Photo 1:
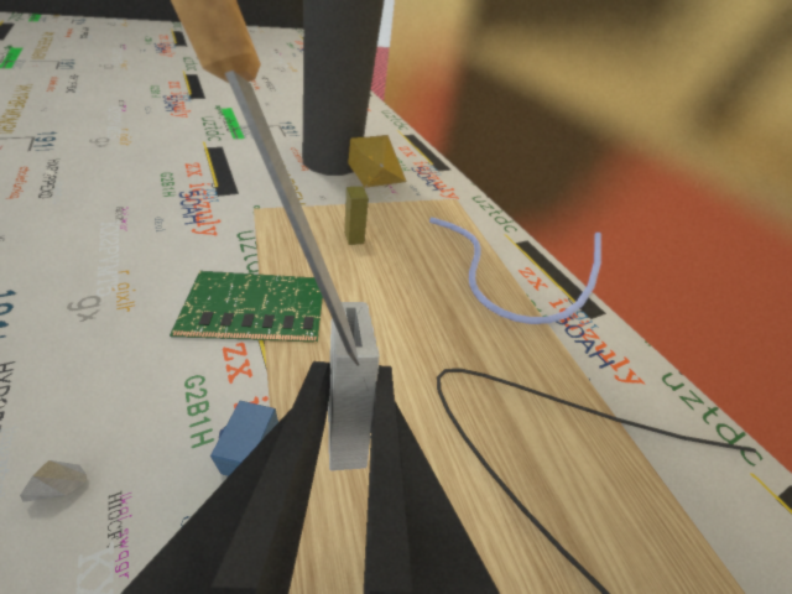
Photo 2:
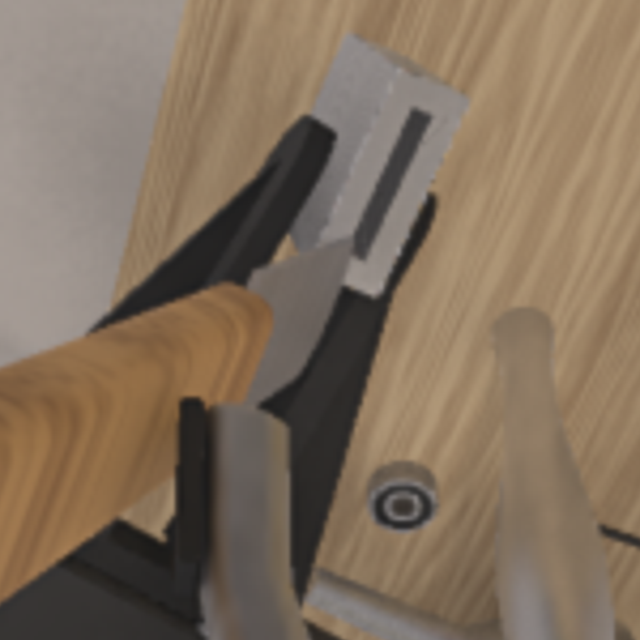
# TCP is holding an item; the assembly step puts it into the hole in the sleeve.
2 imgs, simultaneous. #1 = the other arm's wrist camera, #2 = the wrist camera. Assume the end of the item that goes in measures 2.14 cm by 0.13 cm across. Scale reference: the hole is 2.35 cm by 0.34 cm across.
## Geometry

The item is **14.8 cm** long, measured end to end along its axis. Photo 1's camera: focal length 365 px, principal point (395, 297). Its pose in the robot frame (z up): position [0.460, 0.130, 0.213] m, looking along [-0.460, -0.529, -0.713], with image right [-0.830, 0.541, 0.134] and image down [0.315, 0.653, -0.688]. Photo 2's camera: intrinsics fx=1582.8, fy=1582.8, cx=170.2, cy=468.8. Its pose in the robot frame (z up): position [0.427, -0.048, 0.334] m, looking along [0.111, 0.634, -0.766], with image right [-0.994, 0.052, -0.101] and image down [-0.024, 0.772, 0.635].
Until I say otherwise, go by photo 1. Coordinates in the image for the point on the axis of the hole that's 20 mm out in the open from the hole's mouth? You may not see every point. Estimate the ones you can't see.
(357, 264)
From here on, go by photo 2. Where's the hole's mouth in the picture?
(388, 185)
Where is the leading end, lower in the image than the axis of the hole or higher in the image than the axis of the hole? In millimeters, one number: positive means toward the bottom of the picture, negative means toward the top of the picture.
16.8
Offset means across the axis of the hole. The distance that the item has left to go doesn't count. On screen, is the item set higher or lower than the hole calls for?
lower
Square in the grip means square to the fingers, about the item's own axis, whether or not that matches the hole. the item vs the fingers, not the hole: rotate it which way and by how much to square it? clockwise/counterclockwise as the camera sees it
counterclockwise, 18°
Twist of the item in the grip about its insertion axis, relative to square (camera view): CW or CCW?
CW
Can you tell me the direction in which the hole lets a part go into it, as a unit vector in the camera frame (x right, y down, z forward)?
[-0.07, -0.37, 0.93]
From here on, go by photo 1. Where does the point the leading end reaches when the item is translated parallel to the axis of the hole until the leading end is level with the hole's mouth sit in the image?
(355, 361)
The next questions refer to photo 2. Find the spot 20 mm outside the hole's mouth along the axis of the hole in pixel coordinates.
(416, 216)
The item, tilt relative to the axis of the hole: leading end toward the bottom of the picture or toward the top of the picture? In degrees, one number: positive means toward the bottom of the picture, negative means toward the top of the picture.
9
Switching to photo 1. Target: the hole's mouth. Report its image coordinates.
(353, 325)
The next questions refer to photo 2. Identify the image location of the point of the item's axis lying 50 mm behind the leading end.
(252, 345)
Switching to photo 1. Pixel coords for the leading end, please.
(356, 353)
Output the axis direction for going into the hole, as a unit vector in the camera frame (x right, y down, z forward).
[-0.11, 0.89, 0.43]
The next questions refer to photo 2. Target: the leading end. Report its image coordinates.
(333, 300)
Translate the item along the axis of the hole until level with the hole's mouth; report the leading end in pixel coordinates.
(330, 296)
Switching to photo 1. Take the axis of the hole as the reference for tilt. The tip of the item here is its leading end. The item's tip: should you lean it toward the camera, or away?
toward
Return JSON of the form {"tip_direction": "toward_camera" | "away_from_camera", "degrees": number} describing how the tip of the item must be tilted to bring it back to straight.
{"tip_direction": "toward_camera", "degrees": 2}
